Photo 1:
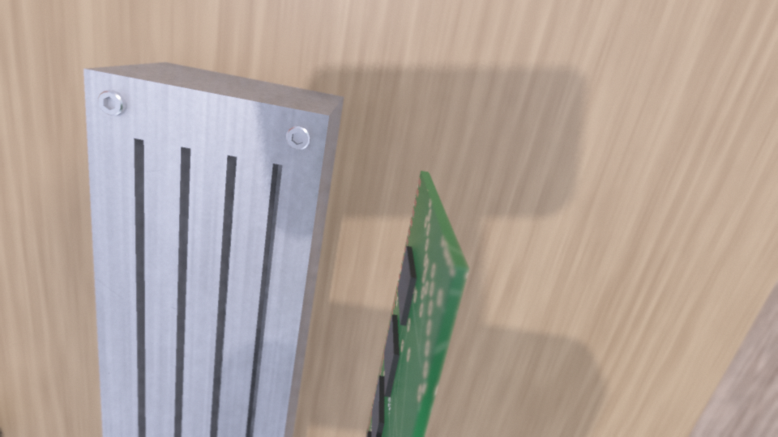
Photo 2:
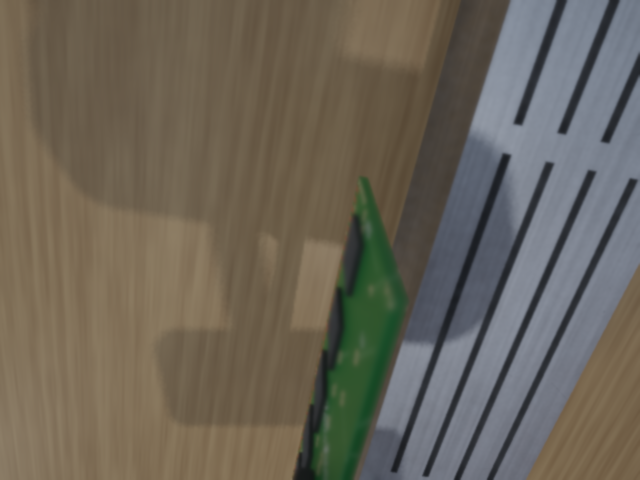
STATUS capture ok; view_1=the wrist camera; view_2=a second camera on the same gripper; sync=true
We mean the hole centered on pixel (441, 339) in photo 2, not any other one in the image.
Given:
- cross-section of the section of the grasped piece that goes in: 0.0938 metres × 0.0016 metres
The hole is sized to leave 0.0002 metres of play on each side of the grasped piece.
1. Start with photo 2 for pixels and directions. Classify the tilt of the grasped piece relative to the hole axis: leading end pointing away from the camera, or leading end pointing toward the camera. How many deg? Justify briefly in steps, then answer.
Leading end at x=318, y=375
20 mm back along its center line: x=317, y=450
If it were straight, that would be at x=317, y=448
The difference has a component of 2.4 px away from the camera
At about 4.11 px/mm, that's 2.4 / 4.11 = 0.6 mm
Its rear end leans asin(0.6 / 20) = 2° that way, so its leading end points toward the camera
Final answer: toward, 2 deg
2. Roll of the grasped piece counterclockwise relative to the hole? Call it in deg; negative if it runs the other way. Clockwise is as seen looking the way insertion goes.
+1
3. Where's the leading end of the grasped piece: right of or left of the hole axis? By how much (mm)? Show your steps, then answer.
Leading end at x=318, y=375, hole at x=441, y=339
Gap along the axis ≈ 11.6 mm
Pushed straight in, it lands at x=318, y=343
Its miss has a component of 121.1 px left
Scale that way ≈ 4.02 px/mm
Offset = 121.1 / 4.02 = 30.1 mm
Final answer: left, 30.1 mm
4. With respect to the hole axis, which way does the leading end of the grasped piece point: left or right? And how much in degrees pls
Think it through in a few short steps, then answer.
Leading end at x=318, y=375
20 mm back along its center line: x=317, y=450
If it were straight, that would be at x=317, y=448
The difference has a component of 1.4 px left
At about 5.39 px/mm, that's 1.4 / 5.39 = 0.3 mm
Its rear end leans asin(0.3 / 20) = 1° that way, so its leading end points right
Final answer: right, 1 deg
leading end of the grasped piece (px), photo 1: x=381, y=373
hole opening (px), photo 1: x=258, y=346
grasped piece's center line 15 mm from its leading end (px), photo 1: x=381, y=425
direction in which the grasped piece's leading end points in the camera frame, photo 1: [-0.01, -0.33, 0.94]
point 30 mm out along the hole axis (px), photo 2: x=482, y=435
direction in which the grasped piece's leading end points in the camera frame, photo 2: [0.00, -0.41, 0.91]
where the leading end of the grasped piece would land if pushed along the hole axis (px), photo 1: x=382, y=341
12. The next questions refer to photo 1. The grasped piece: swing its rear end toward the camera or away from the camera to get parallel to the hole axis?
away
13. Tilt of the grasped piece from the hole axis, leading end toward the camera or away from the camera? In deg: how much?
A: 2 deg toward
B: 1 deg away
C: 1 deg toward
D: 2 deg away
D
